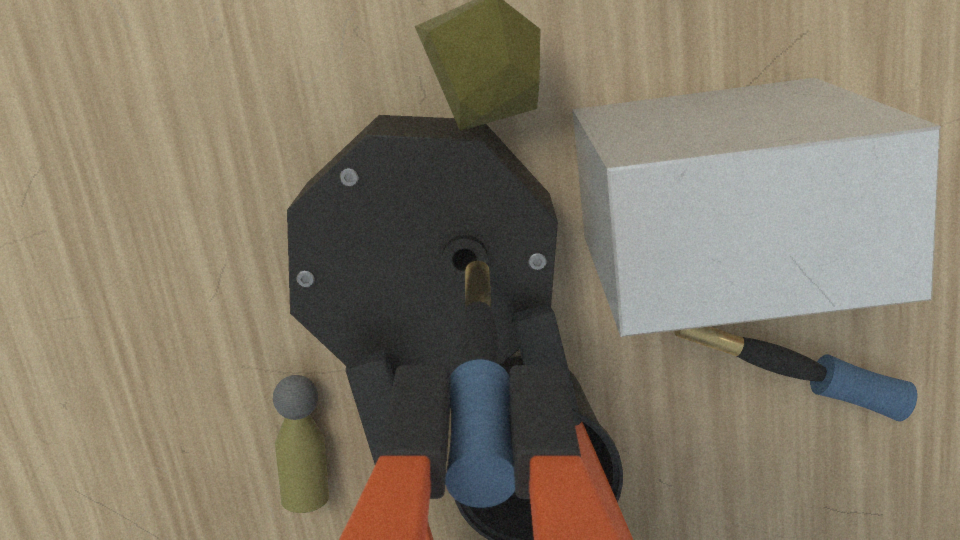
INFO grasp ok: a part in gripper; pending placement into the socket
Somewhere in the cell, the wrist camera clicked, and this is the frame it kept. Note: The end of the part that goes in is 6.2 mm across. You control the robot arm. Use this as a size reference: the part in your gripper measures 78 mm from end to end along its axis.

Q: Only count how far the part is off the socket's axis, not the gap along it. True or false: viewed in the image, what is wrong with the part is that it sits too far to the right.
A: True

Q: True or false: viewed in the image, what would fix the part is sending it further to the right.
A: False

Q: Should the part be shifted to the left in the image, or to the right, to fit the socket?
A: It should be shifted to the left.

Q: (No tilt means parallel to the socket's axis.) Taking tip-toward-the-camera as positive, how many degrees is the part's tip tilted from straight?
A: 9 degrees

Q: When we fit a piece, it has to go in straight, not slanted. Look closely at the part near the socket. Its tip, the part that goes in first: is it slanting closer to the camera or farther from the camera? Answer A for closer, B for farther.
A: A

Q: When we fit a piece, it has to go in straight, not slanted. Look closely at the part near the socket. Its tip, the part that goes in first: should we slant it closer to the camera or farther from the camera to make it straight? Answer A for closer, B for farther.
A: B
